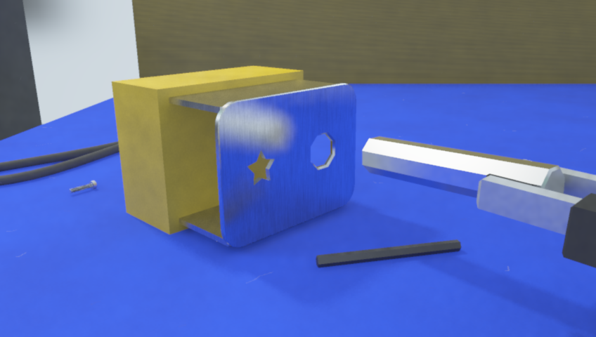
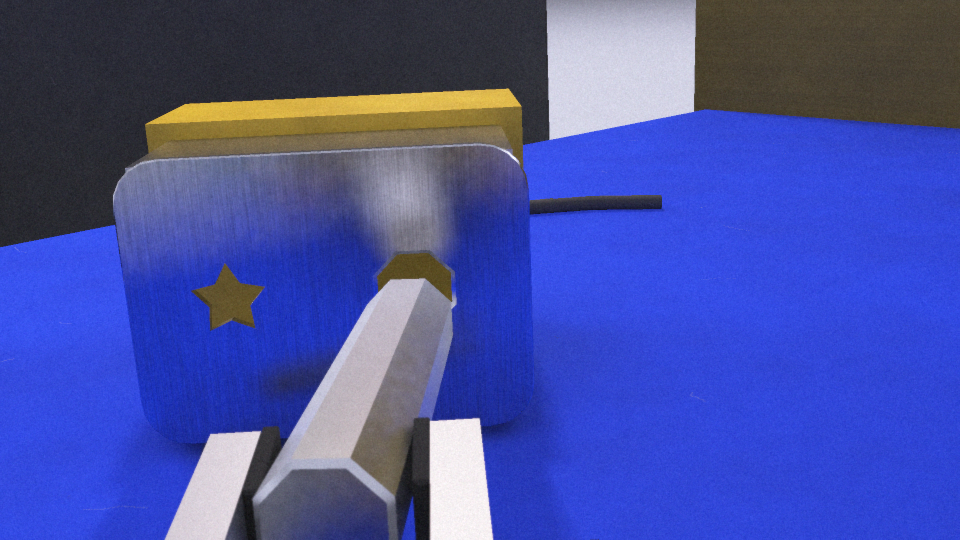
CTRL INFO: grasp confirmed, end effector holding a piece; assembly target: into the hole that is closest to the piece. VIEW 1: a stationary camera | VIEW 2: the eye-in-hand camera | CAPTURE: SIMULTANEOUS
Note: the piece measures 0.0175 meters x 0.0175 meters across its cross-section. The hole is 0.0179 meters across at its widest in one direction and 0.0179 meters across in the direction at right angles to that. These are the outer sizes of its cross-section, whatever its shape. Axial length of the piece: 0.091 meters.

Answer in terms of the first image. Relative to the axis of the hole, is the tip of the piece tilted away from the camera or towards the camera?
away

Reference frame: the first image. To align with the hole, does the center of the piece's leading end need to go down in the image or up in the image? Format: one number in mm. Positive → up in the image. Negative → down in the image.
-4.0

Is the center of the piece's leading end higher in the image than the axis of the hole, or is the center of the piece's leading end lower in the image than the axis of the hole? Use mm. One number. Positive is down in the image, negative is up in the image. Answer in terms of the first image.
-4.0

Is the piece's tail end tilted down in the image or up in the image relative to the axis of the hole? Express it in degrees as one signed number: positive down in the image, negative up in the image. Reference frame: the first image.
-1

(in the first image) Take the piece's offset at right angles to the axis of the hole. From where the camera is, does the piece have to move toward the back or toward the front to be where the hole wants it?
back

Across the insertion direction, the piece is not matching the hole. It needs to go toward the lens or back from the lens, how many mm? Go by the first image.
Back from the lens, 1.6 mm.
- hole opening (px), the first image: (323, 150)
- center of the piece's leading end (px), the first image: (373, 154)
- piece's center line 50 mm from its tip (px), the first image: (459, 171)
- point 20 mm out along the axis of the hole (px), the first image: (351, 157)
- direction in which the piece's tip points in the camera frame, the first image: [-0.64, -0.17, 0.75]
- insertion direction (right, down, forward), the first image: [-0.71, -0.19, 0.68]
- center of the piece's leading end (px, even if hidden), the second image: (410, 318)
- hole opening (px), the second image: (414, 290)
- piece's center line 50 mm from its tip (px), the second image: (374, 405)
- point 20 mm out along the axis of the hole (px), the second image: (413, 316)
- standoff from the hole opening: 33.9 mm
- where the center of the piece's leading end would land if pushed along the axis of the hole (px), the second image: (413, 273)
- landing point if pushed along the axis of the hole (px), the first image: (322, 143)

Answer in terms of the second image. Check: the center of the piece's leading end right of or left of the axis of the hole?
left

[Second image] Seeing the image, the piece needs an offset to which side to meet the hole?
The right

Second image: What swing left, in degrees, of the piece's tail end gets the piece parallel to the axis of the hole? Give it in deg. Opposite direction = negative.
-6

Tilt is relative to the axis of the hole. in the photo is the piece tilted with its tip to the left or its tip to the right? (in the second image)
right

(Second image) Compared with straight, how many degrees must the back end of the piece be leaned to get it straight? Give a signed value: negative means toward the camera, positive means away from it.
+2°

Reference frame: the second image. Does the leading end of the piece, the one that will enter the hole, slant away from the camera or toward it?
away
